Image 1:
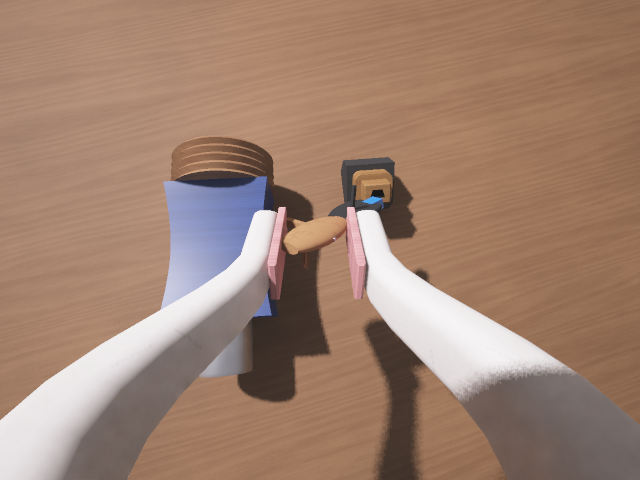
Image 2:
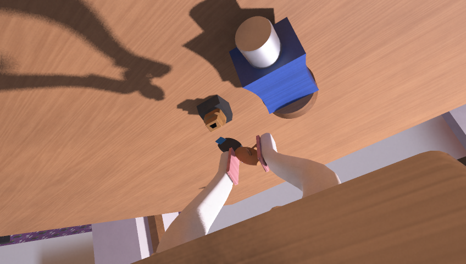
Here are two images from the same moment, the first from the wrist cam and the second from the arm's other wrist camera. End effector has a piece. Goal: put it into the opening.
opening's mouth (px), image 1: [377, 193]
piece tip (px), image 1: [377, 201]
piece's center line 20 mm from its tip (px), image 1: [342, 219]
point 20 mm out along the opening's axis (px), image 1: [394, 215]
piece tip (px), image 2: [218, 140]
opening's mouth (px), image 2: [213, 125]
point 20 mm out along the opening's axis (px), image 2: [209, 143]
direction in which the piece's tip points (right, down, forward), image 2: [-0.53, -0.22, 0.82]
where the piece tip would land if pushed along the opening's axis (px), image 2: [221, 126]
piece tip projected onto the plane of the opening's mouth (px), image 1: [366, 185]
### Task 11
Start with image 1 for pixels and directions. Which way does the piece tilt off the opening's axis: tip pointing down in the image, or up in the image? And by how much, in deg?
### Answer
3° down
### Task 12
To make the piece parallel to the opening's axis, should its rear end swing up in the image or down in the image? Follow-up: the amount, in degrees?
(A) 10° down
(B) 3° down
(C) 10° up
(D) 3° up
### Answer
B
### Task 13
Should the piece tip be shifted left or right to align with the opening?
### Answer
right
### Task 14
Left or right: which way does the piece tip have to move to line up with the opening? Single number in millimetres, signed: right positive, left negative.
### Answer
4.1
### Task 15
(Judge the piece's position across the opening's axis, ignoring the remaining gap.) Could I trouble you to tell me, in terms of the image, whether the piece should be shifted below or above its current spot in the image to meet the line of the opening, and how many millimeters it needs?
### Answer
Below, 2.9 mm
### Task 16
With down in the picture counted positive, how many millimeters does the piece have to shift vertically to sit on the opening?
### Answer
2.9 mm
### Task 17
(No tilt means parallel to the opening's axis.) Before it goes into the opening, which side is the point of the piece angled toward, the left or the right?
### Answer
It's angled toward the right.
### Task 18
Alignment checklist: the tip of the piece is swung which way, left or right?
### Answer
right
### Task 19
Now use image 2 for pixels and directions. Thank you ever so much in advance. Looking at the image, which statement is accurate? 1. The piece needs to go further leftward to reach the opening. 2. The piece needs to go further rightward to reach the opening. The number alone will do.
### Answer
1
